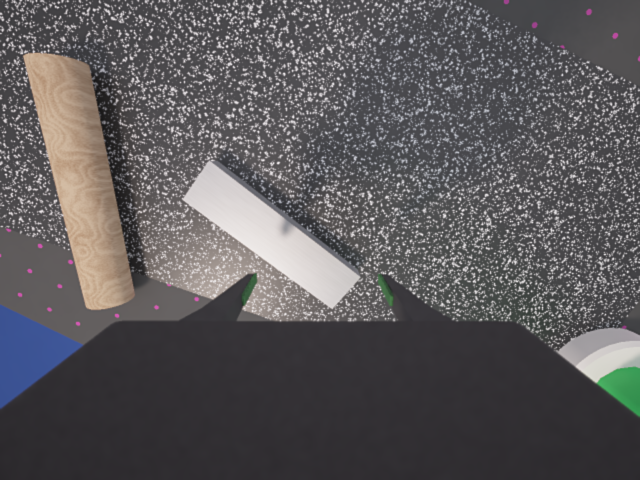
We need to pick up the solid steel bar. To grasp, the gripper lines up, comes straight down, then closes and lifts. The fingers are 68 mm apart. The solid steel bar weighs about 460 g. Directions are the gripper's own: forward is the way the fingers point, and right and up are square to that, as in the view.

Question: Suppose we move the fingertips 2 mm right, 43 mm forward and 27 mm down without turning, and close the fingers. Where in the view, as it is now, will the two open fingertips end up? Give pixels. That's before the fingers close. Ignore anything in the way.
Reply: [274, 289] and [366, 290]

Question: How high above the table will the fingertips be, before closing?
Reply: 6 mm

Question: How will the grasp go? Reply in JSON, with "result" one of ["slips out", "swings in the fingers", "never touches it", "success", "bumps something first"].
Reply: {"result": "slips out"}

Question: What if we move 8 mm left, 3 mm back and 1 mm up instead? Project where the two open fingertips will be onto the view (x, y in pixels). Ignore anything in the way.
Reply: [240, 278] and [364, 279]

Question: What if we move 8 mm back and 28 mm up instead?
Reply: [251, 233] and [384, 233]

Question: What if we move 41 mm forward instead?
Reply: [269, 255] and [366, 255]
